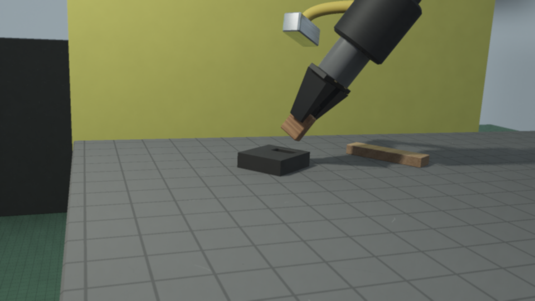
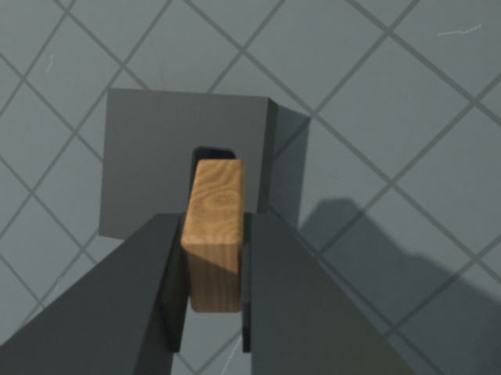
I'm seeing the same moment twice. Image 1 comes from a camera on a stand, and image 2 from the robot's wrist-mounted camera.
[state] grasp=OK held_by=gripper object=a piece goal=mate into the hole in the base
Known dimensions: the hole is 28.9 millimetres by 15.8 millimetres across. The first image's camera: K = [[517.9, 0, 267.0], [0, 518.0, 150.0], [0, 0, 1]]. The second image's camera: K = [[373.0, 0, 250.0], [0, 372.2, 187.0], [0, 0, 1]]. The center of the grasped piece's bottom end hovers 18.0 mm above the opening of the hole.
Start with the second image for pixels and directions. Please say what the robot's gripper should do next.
Tilt the piece's tail end 33.9 deg up in the image and 7.7 deg away from the camera, pivoting on its leading end. Move the piece 2.7 mm up in the image and 10.7 mm away from the camera. Then push it straight in.
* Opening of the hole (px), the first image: [284, 150]
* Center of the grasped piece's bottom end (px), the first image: [289, 134]
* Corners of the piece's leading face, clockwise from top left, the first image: [280, 127], [284, 129], [298, 141], [294, 140]
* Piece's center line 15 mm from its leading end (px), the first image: [297, 124]
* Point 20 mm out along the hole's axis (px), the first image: [285, 134]
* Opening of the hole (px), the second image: [211, 188]
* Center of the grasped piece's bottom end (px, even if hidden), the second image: [223, 194]
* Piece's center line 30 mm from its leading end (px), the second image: [215, 267]
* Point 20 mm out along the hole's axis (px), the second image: [187, 193]
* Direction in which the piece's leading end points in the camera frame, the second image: [0.00, -0.58, 0.82]
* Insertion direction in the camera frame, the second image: [0.27, -0.07, 0.96]
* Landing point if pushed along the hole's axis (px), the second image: [240, 190]
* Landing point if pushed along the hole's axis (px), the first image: [288, 149]
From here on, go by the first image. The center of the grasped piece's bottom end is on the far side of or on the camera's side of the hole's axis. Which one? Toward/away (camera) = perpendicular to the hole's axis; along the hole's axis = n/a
Far side
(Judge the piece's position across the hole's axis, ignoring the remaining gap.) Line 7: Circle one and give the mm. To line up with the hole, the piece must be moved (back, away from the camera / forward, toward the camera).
Forward, toward the camera, 9.8 mm
